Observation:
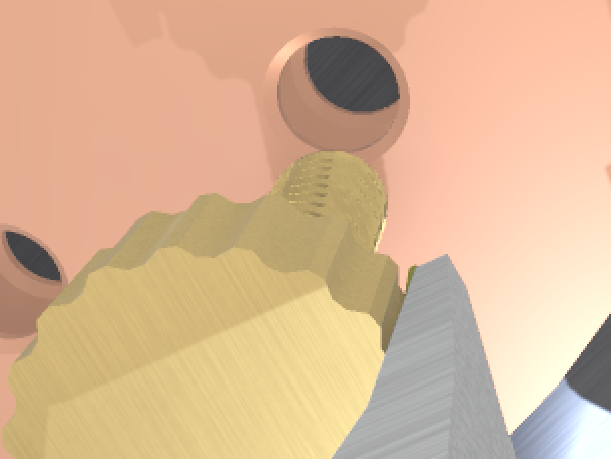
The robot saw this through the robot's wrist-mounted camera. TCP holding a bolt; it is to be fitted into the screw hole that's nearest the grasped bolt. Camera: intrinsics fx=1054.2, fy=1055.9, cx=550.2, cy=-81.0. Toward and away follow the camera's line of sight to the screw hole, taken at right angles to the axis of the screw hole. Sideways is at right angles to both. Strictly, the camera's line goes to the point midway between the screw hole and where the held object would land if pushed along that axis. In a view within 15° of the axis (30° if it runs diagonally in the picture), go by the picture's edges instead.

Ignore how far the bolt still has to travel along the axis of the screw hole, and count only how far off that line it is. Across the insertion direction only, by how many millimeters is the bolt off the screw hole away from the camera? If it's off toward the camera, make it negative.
+16.4 mm

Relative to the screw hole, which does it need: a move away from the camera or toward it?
toward

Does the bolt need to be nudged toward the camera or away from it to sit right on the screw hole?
Toward it
